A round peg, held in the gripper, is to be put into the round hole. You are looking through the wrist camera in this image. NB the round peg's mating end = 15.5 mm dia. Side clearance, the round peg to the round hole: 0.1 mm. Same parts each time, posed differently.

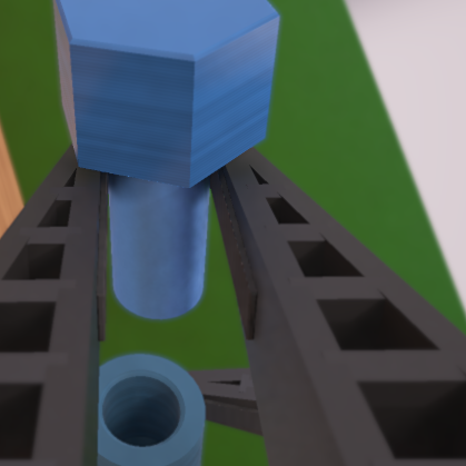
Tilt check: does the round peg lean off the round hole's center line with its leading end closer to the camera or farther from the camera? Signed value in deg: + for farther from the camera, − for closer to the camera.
0
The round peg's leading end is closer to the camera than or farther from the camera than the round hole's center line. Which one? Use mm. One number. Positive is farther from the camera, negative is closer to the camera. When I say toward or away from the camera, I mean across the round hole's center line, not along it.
1
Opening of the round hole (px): [141, 407]
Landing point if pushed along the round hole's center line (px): [155, 401]

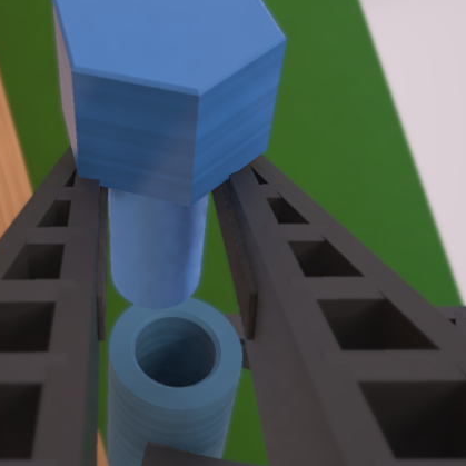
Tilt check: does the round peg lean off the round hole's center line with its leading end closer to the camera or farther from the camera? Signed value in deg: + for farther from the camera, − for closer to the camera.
5
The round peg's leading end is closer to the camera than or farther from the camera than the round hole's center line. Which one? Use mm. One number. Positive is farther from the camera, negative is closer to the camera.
1
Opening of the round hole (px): [175, 347]
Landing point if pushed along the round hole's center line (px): [150, 339]

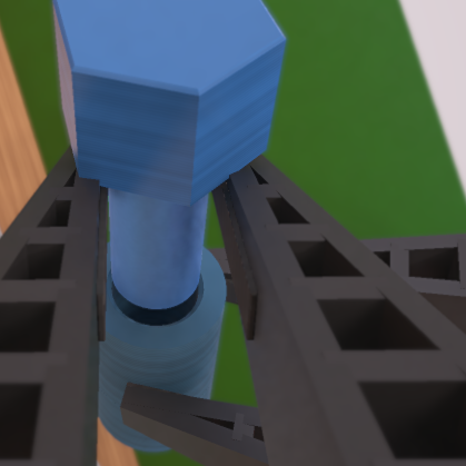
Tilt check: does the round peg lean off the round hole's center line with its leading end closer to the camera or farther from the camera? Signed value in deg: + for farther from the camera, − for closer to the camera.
0
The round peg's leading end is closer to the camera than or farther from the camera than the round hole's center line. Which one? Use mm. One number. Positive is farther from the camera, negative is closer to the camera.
0
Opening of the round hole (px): [154, 284]
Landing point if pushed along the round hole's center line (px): [154, 284]

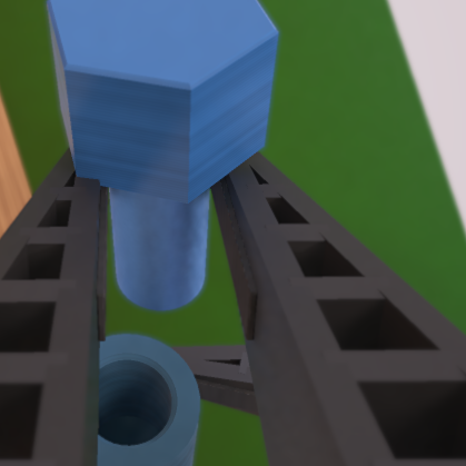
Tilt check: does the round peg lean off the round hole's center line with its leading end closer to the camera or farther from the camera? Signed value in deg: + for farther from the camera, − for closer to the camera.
-1
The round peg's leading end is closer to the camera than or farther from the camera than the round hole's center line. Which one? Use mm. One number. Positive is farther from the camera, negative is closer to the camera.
16
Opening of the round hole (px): [127, 398]
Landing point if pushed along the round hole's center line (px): [158, 321]

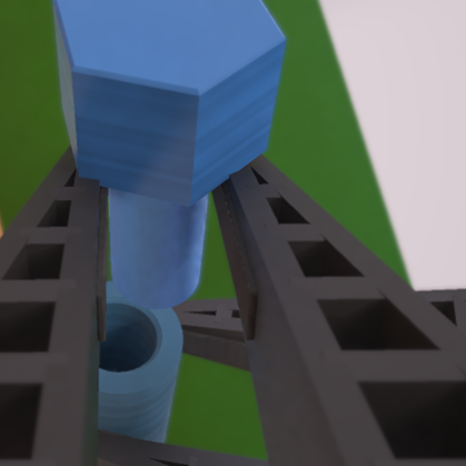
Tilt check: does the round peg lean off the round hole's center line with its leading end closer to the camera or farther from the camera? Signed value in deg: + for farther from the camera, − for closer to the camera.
5
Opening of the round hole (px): [116, 333]
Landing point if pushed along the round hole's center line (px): [146, 334]

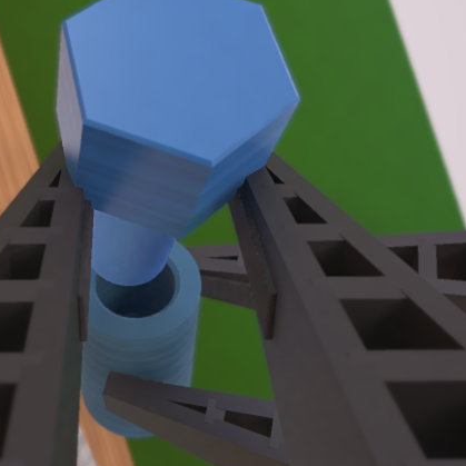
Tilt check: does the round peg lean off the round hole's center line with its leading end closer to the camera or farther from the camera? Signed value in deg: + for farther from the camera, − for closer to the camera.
13
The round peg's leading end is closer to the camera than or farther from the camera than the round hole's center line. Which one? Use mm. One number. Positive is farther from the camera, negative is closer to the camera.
-1
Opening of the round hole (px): [135, 280]
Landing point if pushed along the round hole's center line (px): [127, 282]

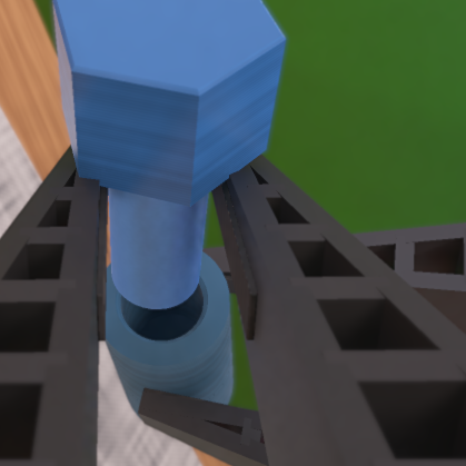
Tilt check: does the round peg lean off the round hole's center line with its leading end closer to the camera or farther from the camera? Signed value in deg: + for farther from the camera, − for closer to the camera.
-6
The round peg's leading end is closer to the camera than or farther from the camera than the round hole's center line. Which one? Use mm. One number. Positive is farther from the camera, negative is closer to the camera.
0
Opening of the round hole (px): [161, 299]
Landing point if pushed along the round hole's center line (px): [161, 299]

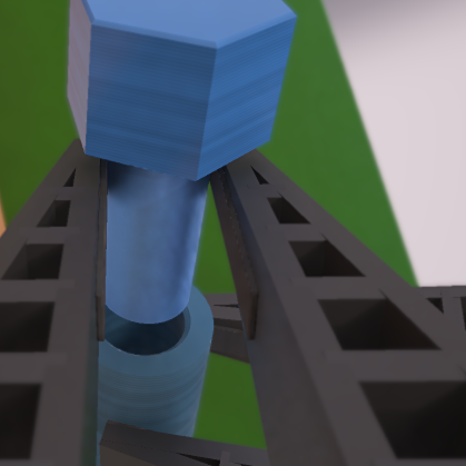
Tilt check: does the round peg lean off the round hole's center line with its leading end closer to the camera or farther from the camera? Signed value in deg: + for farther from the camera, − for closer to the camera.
0
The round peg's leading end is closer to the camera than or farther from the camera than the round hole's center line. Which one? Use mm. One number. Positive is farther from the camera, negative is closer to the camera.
0
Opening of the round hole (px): [141, 315]
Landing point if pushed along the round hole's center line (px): [141, 315]
